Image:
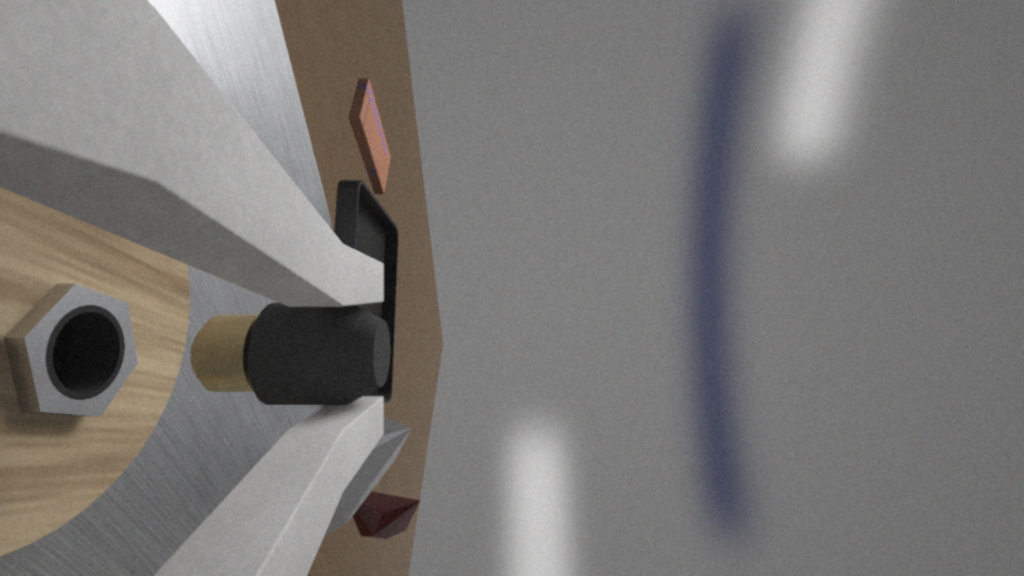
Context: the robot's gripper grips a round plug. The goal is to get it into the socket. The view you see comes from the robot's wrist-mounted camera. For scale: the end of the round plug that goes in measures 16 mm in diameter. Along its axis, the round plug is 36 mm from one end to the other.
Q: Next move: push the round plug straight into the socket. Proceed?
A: Yes. It's lined up and straight, so push it straight in.
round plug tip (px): (207, 353)
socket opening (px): (88, 351)
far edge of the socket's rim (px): (119, 351)
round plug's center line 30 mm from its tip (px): (351, 353)
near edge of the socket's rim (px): (52, 351)
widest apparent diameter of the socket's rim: 82 px
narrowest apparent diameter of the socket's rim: 66 px
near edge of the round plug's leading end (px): (190, 353)
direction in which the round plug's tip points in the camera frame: [-1.00, 0.00, 0.00]
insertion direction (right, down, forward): [-1.00, 0.00, 0.00]
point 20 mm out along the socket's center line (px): (184, 351)
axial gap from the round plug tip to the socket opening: 24.7 mm
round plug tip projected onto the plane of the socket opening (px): (88, 353)
